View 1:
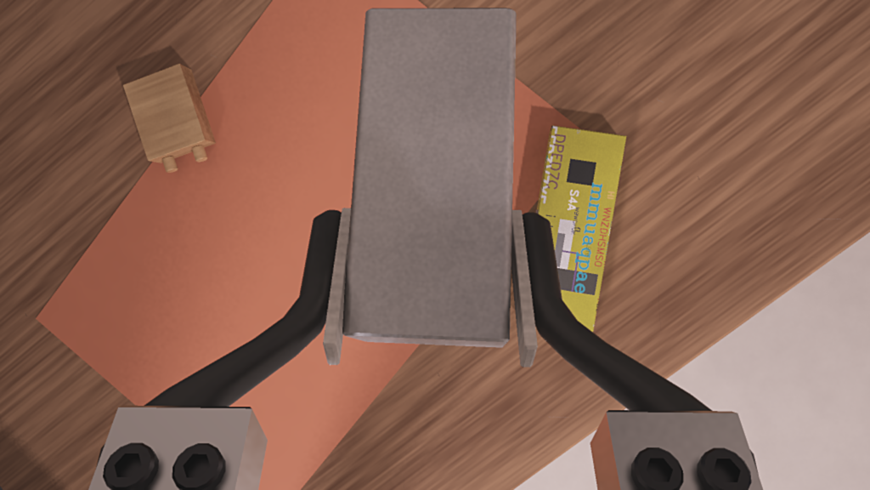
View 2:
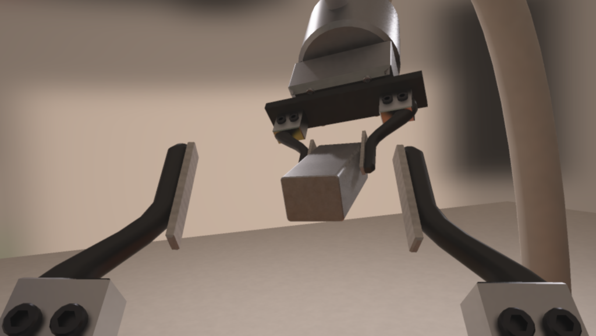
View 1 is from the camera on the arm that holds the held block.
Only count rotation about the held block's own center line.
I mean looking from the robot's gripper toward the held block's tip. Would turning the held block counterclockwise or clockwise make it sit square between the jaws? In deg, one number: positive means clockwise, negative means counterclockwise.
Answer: 5
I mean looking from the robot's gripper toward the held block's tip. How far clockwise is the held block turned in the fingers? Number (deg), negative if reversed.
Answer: -5
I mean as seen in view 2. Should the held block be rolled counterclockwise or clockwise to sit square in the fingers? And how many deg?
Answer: 5° counterclockwise
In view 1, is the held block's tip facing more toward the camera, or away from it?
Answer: away
